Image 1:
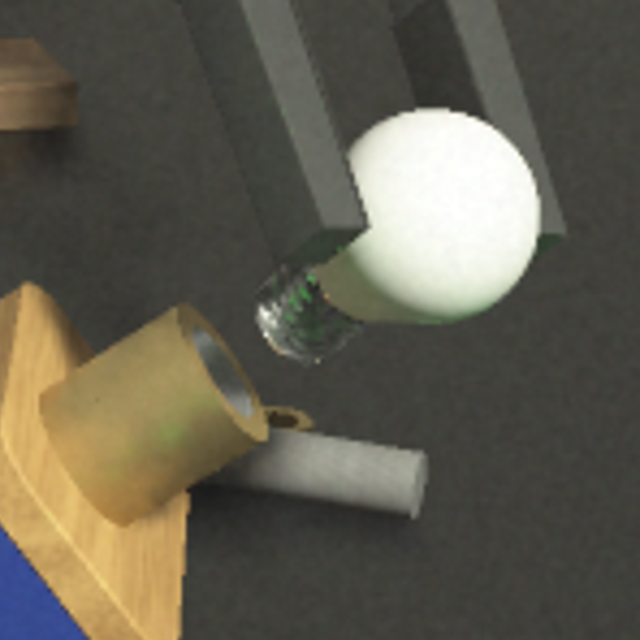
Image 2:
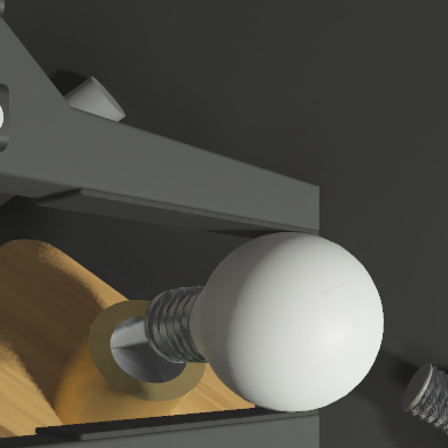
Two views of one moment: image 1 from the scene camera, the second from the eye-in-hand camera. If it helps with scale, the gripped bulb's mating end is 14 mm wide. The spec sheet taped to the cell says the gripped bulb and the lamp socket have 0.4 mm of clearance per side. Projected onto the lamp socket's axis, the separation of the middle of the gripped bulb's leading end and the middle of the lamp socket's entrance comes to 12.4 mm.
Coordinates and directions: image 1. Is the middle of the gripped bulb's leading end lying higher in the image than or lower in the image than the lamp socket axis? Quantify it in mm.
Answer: higher, 0.7 mm

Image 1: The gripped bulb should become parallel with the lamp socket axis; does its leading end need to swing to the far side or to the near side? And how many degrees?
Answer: near side, 29°

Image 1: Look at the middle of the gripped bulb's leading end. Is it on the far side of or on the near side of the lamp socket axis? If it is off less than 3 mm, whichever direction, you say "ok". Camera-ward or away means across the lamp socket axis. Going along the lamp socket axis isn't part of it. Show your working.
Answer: Image 1: leading end at (292, 322), lamp socket at (222, 371)
Image 2: leading end at (176, 325), lamp socket at (150, 349)
Let g be the gap along the axis, d the offset away from image 1's camera, and s the offset downward in image 1
s ≈ -0.7 mm
In image 1 it looks 11.8 mm out along the axis: 0.97 g + 0.24 d = 11.8
In image 2 it looks 1.0 mm across the axis (right is positive): -0.94 d + 0.35 s = 1.0
Solving: g = 12.5 mm, d = -1.3 mm
So: ok
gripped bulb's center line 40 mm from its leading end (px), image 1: (473, 185)
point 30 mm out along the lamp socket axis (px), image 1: (402, 258)
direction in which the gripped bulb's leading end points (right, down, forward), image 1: [-0.55, 0.44, 0.71]
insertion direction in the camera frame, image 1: [-0.81, 0.52, 0.29]
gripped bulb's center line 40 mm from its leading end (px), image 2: (334, 321)
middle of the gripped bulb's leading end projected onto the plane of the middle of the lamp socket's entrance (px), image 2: (151, 355)
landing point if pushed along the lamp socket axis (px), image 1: (217, 369)
